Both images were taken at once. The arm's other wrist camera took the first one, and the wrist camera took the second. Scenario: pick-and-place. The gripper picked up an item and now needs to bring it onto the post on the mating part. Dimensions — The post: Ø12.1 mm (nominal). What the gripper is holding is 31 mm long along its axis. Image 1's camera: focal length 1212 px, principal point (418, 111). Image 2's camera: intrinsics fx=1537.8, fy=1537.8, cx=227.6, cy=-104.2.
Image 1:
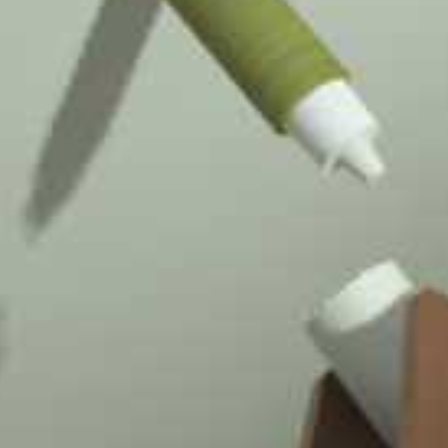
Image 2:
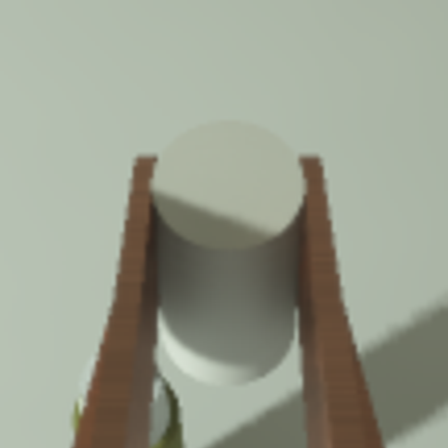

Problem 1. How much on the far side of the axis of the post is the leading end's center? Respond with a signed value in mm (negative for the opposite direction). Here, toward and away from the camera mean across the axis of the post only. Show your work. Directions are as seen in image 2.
Image 2: leading end at (228, 323), post at (116, 359)
Image 1: leading end at (348, 295), post at (376, 178)
Let g be the gap along the axis, d the offset away from image 2's camera, and s the offset to the right in image 2
s ≈ 14.6 mm
In image 2 it looks 1.5 mm out along the axis: 0.49 g + 0.87 d - 0.06 s = 1.5
In image 1 it looks 10.8 mm out along the axis: 0.97 g + 0.22 d + 0.09 s = 10.8
Solving: g = 10.5 mm, d = -3.2 mm
Answer: -3.2
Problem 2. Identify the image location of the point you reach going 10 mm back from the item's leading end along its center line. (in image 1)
(388, 348)
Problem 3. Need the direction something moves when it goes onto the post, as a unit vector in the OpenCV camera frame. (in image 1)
[-0.64, -0.73, 0.25]
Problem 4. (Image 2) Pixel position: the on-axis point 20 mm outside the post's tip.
(102, 277)
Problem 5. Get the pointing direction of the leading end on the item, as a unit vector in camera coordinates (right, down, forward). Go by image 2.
[0.00, 0.70, 0.72]
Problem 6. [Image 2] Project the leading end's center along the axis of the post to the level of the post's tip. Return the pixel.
(230, 365)
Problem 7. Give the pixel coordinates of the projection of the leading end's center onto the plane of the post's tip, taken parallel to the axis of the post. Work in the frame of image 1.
(306, 243)
